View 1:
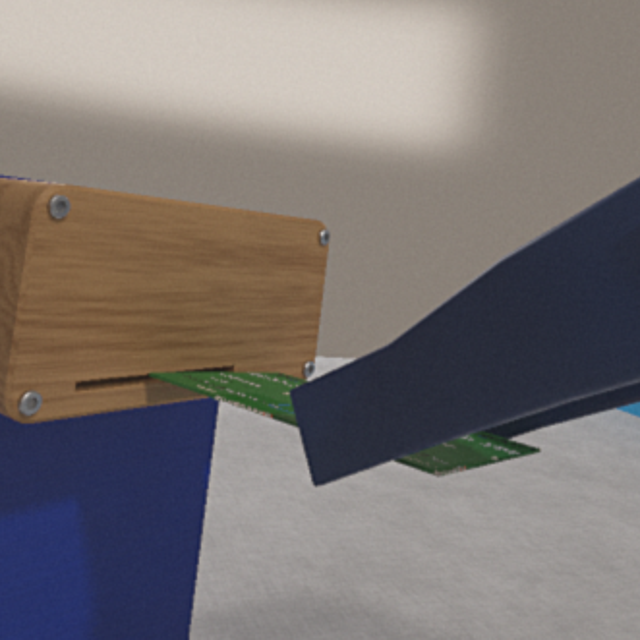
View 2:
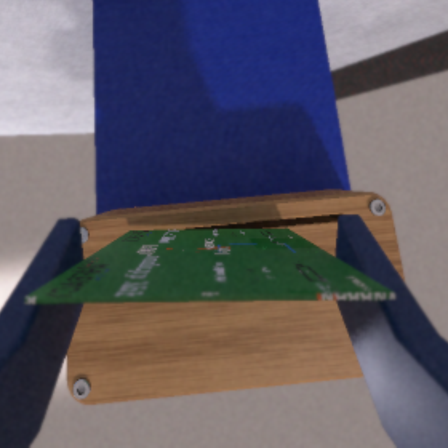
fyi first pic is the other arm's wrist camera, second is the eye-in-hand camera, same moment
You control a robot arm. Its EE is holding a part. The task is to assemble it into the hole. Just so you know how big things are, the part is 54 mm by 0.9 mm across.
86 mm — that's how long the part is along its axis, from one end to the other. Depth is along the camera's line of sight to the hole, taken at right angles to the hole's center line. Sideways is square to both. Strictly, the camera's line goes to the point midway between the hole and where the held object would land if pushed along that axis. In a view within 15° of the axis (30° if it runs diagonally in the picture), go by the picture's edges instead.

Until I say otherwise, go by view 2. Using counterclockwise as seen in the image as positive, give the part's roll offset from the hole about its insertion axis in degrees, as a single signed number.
-4
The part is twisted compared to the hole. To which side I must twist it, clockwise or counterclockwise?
Counterclockwise
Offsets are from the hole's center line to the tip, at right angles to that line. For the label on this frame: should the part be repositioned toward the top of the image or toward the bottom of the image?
Top
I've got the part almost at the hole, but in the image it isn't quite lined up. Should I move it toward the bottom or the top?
top
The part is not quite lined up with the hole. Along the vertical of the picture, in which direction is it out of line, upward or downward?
Downward
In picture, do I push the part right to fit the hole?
Yes
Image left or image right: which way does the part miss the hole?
Image left
